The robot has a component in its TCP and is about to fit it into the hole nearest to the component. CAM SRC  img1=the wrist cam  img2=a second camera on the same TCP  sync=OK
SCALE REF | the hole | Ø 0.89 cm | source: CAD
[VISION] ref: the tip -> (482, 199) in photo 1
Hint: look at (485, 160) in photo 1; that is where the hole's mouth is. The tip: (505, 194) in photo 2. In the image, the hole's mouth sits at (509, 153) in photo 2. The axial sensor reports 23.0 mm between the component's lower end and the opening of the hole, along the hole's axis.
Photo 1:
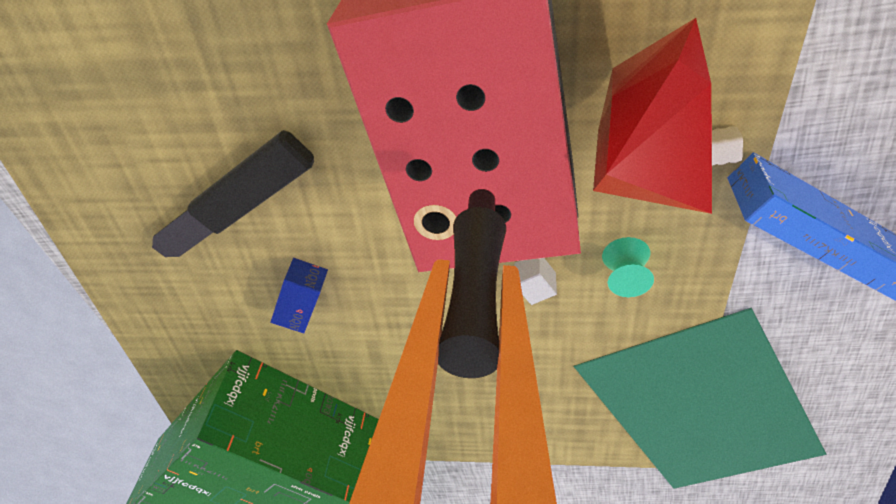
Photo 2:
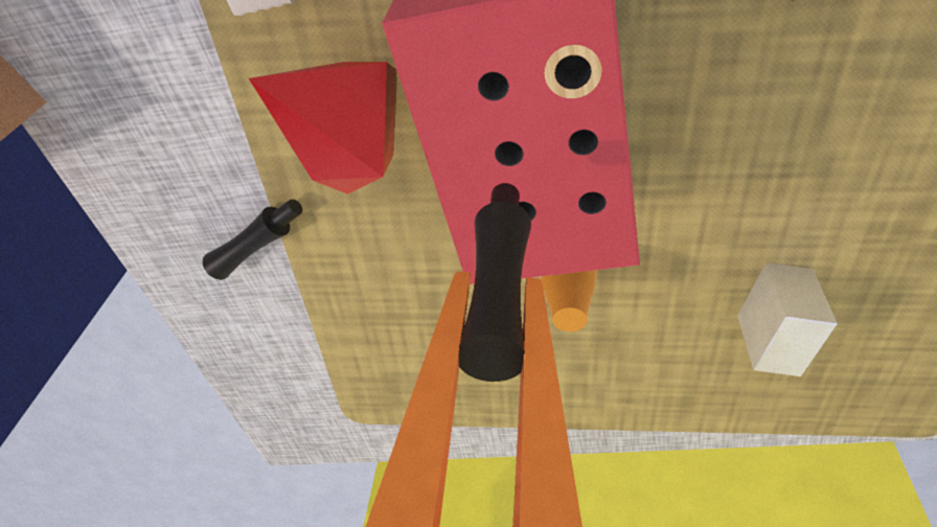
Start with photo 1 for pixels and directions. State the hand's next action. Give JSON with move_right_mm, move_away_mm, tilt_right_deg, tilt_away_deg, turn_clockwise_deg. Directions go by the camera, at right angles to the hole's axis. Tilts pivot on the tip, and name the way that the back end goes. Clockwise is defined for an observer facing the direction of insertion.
{"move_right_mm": 0.0, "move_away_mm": 0.0, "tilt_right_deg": 0, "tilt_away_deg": 0, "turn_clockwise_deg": 0}
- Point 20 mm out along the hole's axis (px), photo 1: (482, 193)
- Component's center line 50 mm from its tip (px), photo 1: (472, 311)
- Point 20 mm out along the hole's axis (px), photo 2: (506, 188)
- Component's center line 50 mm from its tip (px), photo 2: (495, 310)
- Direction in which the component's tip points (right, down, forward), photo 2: [0.08, -0.66, 0.75]
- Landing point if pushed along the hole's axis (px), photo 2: (509, 153)
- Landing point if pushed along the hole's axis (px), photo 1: (485, 160)
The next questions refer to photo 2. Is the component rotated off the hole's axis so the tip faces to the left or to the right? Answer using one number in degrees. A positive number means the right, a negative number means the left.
0.0
